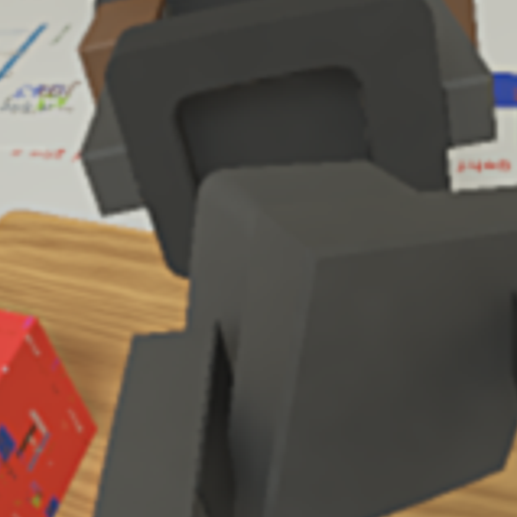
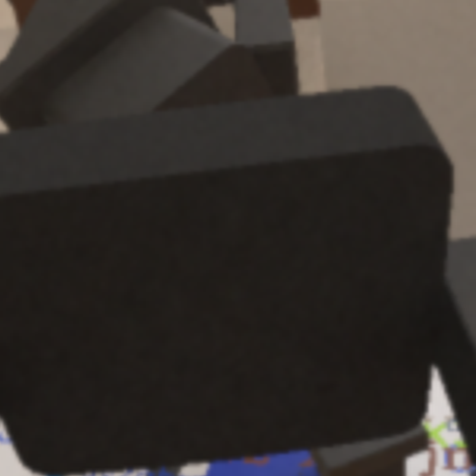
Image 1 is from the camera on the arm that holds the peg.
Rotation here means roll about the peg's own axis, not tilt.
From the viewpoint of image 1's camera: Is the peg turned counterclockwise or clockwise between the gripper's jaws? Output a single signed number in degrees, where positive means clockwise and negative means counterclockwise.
20

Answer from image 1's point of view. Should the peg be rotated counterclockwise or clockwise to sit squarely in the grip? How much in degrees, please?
20° counterclockwise
